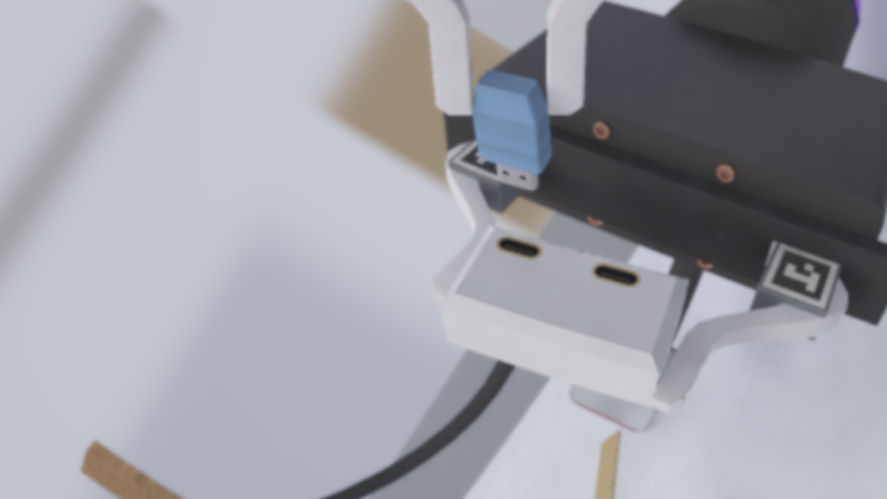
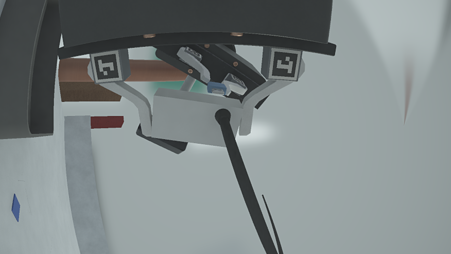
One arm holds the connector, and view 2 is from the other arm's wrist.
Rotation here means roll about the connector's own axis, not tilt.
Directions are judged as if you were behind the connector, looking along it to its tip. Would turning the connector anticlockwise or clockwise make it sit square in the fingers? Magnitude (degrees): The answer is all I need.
Anticlockwise, 23.7°
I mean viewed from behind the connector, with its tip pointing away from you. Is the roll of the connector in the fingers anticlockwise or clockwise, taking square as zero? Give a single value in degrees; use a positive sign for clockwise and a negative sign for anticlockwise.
23.7
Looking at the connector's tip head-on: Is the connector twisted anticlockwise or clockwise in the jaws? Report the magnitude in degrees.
Anticlockwise, 23.7°
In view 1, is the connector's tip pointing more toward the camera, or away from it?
Away
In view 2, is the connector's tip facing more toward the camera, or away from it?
Toward
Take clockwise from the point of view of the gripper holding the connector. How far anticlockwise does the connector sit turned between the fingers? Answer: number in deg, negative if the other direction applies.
-23.7
